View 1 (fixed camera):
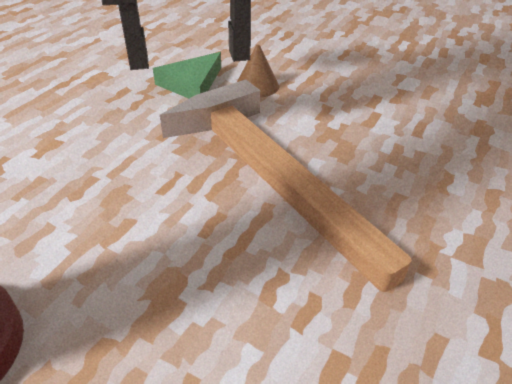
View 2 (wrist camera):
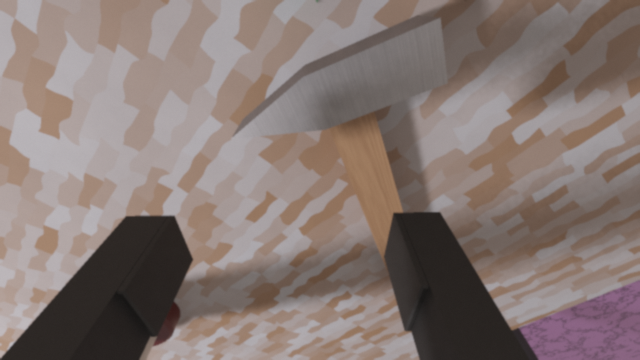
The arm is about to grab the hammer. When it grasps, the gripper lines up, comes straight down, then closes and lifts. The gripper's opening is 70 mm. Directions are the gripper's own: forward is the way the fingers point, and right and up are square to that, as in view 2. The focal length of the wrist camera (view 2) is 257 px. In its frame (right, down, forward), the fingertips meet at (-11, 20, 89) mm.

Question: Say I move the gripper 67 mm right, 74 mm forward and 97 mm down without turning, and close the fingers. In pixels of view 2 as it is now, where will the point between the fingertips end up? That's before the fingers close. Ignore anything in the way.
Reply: (387, 250)

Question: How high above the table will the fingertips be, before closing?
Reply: 10 mm

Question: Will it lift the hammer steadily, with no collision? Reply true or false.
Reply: false
